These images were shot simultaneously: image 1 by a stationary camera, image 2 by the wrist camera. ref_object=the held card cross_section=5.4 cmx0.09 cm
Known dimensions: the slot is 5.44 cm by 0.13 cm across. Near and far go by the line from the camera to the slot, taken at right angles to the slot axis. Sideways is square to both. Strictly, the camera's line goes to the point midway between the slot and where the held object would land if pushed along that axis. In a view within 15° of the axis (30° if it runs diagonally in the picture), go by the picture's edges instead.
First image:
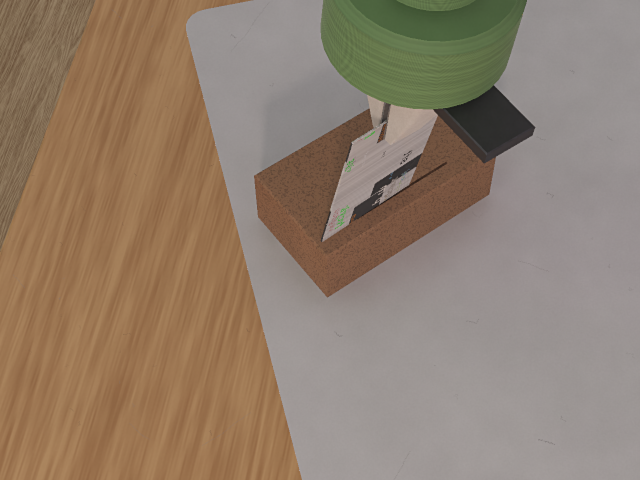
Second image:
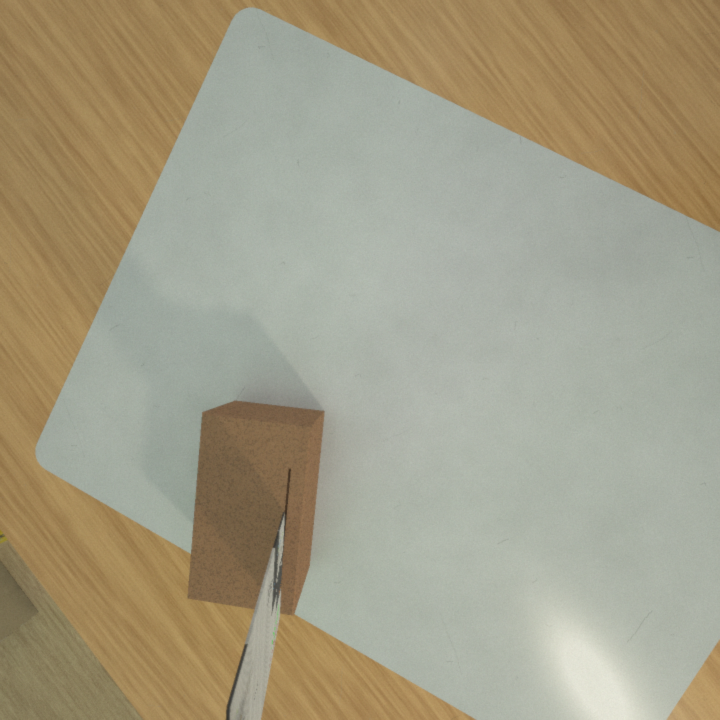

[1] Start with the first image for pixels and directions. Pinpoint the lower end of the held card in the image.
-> (365, 212)

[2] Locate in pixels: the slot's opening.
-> (402, 189)

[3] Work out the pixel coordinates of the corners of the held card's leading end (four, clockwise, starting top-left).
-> (322, 239), (405, 184), (406, 186), (323, 240)

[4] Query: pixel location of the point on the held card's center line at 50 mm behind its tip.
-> (385, 157)

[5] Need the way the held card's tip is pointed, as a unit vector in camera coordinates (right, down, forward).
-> [-0.14, 0.46, 0.88]

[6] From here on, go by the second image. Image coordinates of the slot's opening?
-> (285, 519)

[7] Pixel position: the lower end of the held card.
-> (281, 564)

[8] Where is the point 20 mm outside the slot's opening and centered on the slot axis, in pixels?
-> (270, 545)

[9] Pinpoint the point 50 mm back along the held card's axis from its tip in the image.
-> (259, 664)

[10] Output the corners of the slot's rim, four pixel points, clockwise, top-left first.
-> (288, 470), (290, 470), (281, 568), (279, 567)

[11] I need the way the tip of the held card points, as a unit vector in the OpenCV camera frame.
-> [-0.11, 0.01, 0.99]

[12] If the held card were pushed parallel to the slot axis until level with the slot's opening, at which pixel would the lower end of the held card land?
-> (282, 562)

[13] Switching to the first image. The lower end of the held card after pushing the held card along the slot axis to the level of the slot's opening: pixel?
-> (365, 214)

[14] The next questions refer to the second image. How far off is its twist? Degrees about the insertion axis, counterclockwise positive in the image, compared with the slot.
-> +3

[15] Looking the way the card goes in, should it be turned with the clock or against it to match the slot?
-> With it

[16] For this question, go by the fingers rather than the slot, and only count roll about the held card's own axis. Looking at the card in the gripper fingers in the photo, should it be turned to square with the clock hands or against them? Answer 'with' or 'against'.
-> with

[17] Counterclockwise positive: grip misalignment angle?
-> +3°

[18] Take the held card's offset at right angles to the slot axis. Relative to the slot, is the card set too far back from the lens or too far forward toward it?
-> Too far back from the lens, 21 mm.

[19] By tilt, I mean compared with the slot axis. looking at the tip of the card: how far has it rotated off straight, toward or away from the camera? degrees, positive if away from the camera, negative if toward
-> +7°

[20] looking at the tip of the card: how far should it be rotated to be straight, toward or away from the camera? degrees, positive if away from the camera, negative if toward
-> -7°

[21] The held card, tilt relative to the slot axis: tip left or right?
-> left

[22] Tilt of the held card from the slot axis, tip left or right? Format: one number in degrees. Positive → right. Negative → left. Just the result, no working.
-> -8

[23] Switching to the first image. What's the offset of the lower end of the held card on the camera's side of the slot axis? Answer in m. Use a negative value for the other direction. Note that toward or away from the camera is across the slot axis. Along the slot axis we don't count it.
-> 0.015

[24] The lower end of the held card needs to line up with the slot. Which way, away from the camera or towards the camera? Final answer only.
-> away
